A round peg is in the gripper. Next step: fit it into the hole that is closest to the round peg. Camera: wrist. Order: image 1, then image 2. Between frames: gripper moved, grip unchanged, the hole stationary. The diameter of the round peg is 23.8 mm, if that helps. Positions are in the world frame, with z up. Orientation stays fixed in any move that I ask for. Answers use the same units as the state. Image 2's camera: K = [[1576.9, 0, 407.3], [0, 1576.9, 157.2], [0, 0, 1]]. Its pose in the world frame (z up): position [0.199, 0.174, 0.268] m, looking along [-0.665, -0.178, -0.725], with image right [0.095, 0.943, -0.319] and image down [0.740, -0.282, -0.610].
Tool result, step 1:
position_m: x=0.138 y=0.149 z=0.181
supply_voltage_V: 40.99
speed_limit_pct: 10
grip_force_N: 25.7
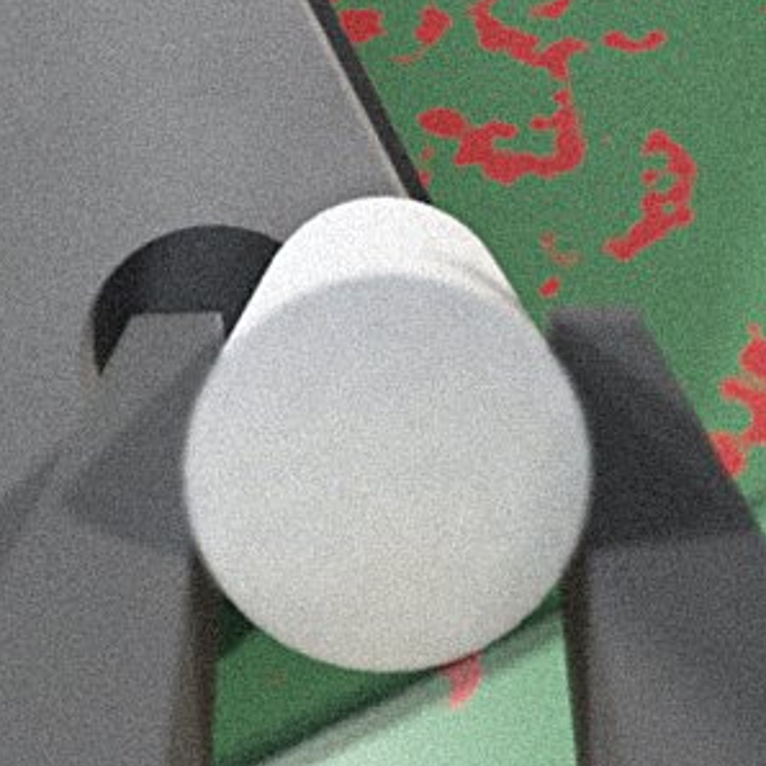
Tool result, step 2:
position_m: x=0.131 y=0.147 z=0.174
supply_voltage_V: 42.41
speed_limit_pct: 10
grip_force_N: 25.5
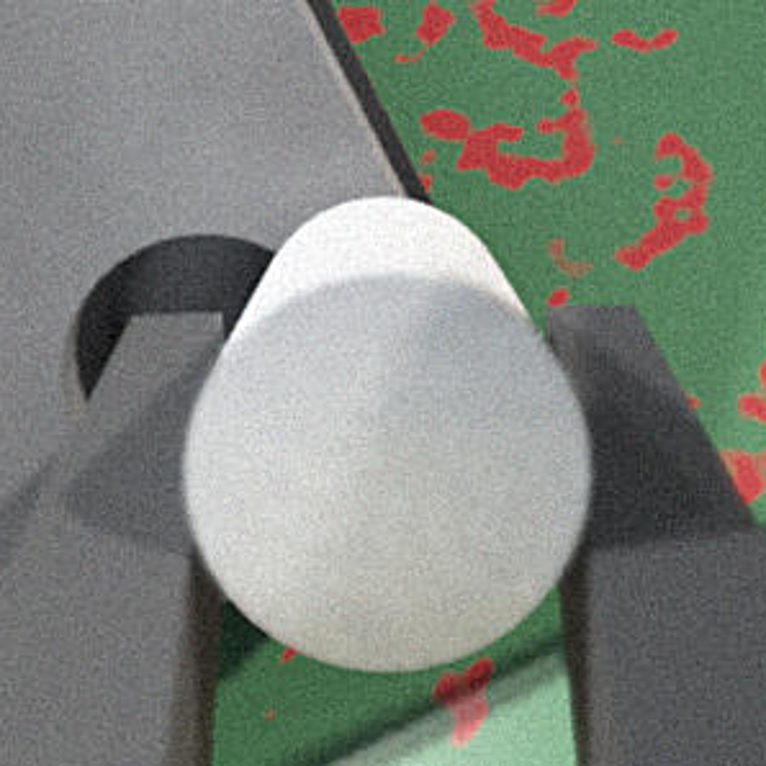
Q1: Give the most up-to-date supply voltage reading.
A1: 42.41 V
